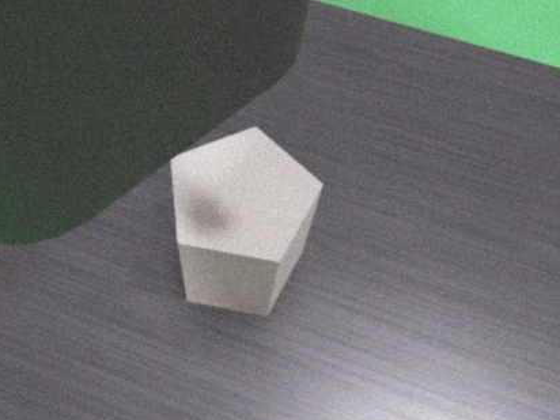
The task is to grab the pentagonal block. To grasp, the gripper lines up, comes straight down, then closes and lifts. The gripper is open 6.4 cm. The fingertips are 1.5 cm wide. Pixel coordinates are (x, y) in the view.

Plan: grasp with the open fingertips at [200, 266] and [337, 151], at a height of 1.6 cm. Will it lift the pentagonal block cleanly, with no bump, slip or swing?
No.
